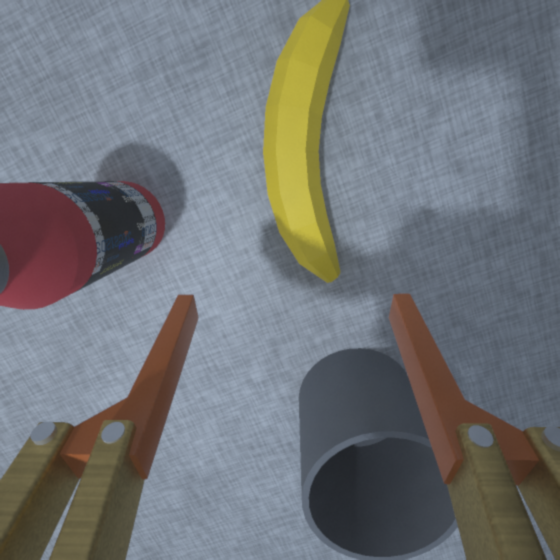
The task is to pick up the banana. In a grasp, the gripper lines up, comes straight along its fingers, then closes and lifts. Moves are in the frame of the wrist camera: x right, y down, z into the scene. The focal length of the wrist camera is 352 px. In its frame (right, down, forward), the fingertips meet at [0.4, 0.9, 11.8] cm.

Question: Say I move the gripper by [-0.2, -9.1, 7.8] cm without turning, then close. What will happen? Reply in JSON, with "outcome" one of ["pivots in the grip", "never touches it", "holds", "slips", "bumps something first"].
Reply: {"outcome": "holds"}

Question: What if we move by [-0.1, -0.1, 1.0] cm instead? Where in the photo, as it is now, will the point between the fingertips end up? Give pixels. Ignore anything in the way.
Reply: [289, 300]

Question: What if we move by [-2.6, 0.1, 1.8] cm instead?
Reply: [222, 304]

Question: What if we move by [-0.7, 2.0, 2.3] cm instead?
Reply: [273, 352]
